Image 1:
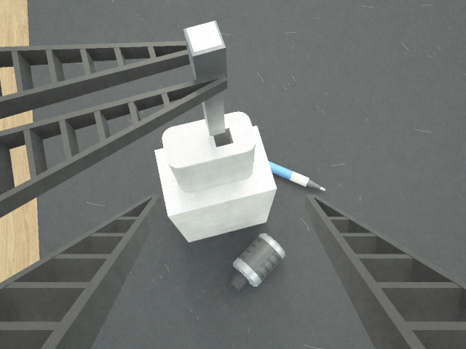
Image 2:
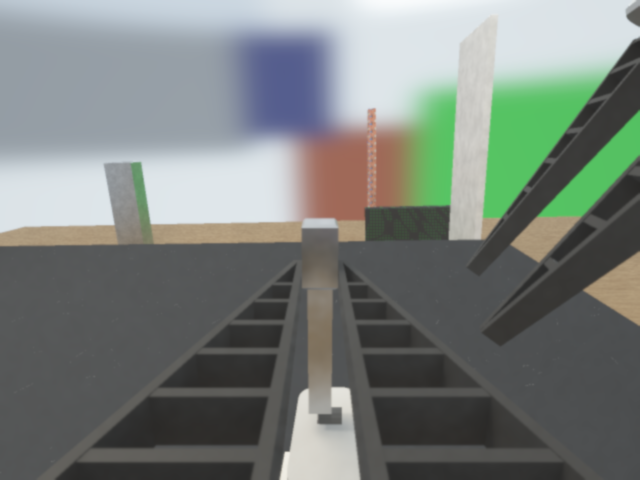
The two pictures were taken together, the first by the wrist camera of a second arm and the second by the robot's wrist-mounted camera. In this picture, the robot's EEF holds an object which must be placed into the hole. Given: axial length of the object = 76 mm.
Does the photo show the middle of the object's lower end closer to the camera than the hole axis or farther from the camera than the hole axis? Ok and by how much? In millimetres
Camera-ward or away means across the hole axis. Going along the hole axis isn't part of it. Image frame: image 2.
Closer, 2.8 mm

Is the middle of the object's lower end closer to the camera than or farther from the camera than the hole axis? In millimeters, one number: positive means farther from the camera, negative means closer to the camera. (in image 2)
-2.8

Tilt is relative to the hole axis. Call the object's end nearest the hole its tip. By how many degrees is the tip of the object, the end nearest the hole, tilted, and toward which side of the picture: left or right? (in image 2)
2° to the left
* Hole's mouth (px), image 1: (222, 137)
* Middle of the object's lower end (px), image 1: (215, 127)
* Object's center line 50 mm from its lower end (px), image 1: (209, 77)
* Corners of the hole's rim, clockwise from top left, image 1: (212, 131), (229, 127), (233, 143), (216, 147)
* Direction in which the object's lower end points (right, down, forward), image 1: [0.01, 0.31, 0.95]
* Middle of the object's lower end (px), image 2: (319, 406)
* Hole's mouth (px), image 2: (329, 415)
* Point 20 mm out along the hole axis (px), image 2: (328, 373)
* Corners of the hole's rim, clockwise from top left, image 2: (318, 406), (342, 406), (342, 424), (316, 424)
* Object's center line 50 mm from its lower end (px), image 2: (319, 290)
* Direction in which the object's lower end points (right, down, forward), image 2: [0.00, 0.97, 0.25]
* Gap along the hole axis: 6.9 mm
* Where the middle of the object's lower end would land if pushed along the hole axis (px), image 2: (320, 420)
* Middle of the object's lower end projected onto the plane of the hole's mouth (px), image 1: (216, 133)
